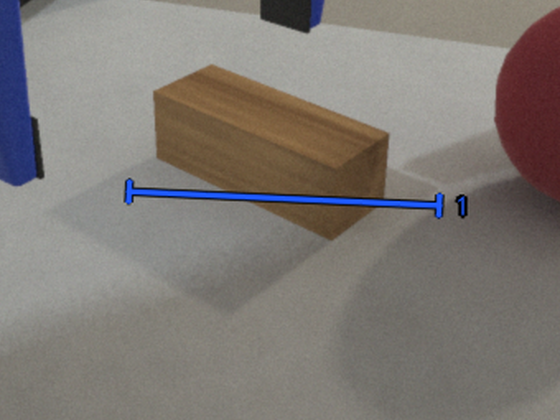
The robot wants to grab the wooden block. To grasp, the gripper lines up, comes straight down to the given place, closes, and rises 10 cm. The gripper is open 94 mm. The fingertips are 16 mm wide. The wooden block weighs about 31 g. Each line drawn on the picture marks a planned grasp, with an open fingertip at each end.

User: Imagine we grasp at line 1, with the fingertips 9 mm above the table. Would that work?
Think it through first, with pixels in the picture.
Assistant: Open fingertips: (129, 191) and (439, 205)
Way in: clear.
The fingers overlap it by 17 mm from their tips.
They meet a corner or a slope.
That's too steep for friction to hold.
Answer: No.
